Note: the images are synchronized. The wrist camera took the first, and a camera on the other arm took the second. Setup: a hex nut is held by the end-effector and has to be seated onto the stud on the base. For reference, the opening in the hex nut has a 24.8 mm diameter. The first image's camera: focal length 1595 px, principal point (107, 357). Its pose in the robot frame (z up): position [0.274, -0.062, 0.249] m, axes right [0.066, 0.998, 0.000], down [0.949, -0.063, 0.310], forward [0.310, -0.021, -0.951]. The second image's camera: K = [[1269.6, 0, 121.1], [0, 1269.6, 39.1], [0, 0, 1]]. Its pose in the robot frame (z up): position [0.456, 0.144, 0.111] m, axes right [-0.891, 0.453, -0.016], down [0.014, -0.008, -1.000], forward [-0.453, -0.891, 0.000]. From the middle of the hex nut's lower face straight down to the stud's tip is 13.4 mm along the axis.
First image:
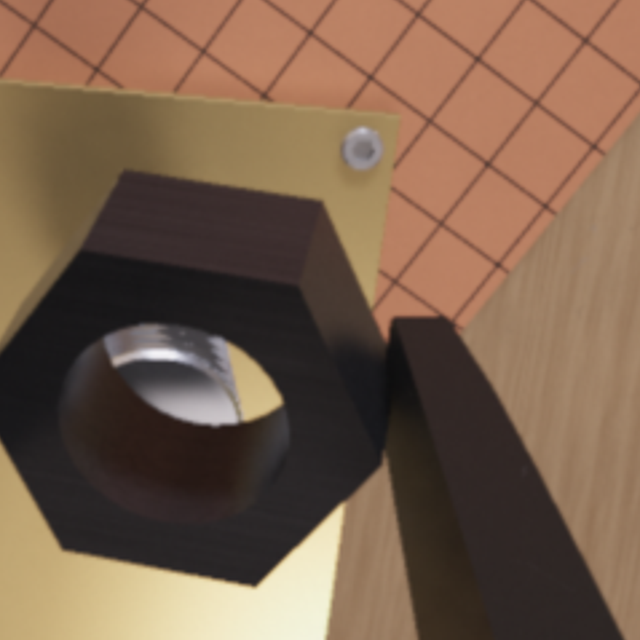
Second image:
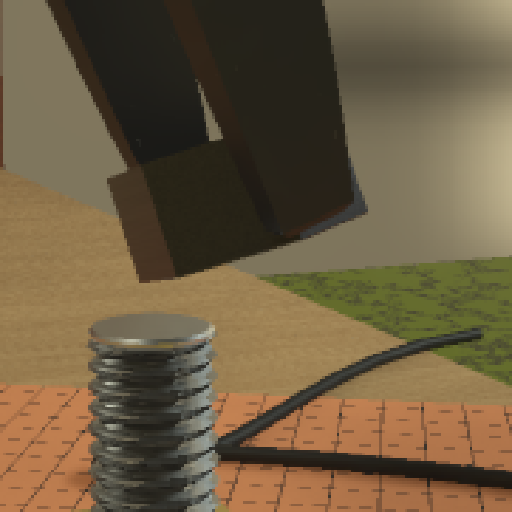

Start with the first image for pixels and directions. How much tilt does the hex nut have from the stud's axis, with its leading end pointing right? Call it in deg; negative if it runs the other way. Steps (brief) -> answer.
Leading end at (206, 333)
20 mm back along its center line: (172, 425)
If it were straight, that would be at (217, 390)
The difference has a component of 49.1 px left
At about 9.55 px/mm, that's 49.1 / 9.55 = 5.1 mm
Its rear end leans asin(5.1 / 20) = 15° that way, so its leading end points right
Answer: 15

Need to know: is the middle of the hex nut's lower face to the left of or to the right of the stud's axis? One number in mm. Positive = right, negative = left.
7.9

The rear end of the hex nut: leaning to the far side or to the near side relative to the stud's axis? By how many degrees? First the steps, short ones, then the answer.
Leading end at (206, 333)
20 mm back along its center line: (172, 425)
If it were straight, that would be at (217, 390)
The difference has a component of 32.5 px to the far side
At about 8.96 px/mm, that's 32.5 / 8.96 = 3.6 mm
Its rear end leans asin(3.6 / 20) = 10° that way, so its leading end points to the near side
Answer: 10° to the far side

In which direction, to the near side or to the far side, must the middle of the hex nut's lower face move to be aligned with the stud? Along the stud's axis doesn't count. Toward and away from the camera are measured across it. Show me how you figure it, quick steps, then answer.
The first image: leading end at (206, 333), stud at (154, 437)
The second image: leading end at (252, 249), stud at (151, 325)
Let g be the gap along the axis, d the offset away from the first image's camera, and s the offset to the right in the first image
s ≈ 7.9 mm
In the first image it looks -11.6 mm out along the axis: 0.36 g + 0.93 d - 0.05 s = -11.6
In the second image it looks 13.6 mm out along the axis: 0.98 g - 0.12 d - 0.19 s = 13.6
Solving: g = 13.3 mm, d = -17.2 mm
Answer: far side

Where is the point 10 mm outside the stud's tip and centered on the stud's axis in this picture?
(156, 467)

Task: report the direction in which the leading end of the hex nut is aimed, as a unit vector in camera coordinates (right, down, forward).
[0.23, -0.50, 0.84]

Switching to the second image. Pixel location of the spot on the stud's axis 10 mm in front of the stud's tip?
(150, 270)

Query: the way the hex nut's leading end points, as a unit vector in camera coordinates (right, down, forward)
[0.30, 0.94, -0.13]

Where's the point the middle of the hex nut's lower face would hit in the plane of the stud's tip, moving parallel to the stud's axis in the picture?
(253, 321)

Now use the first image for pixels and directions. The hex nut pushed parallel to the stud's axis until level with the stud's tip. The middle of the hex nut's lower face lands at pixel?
(199, 301)

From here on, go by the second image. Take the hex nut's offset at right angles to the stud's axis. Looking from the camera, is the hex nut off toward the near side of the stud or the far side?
Far side

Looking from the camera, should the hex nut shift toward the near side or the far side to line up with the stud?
Near side
